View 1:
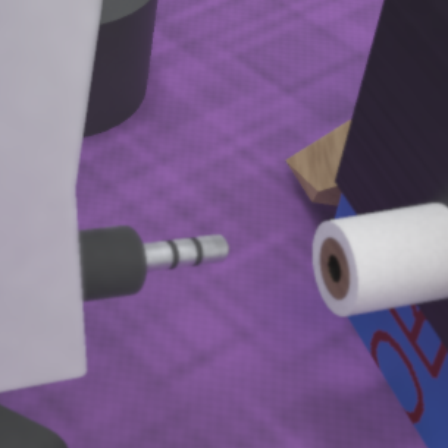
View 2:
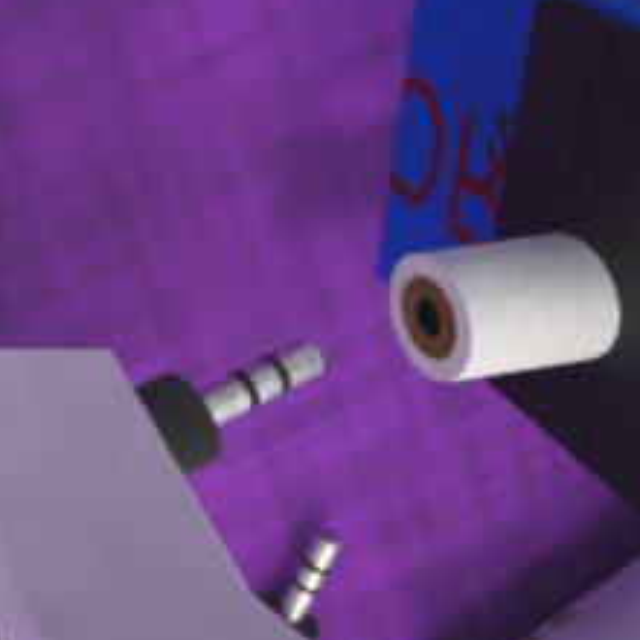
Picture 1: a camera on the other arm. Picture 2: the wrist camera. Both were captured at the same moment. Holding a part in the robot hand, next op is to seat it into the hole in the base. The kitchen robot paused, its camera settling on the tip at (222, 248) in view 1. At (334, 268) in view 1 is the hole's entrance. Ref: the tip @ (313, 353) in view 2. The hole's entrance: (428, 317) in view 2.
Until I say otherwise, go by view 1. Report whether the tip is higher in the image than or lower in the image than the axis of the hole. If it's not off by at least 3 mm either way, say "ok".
higher

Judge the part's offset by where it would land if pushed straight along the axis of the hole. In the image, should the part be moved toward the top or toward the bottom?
Bottom

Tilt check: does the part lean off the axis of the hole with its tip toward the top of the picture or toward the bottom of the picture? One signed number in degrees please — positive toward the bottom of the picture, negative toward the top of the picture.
2

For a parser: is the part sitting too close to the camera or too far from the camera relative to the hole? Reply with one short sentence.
It is too close to the camera.

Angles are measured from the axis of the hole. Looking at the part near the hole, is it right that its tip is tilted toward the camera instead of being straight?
No

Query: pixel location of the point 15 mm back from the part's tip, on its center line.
(120, 261)

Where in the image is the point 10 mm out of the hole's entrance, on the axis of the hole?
(261, 281)

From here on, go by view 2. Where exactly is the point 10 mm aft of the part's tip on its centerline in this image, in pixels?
(225, 398)

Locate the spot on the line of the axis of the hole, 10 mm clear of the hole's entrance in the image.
(332, 332)

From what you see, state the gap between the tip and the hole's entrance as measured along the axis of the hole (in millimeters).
15 mm

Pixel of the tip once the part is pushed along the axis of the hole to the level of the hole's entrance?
(467, 329)

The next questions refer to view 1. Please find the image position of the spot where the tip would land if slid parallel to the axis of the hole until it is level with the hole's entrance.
(336, 228)
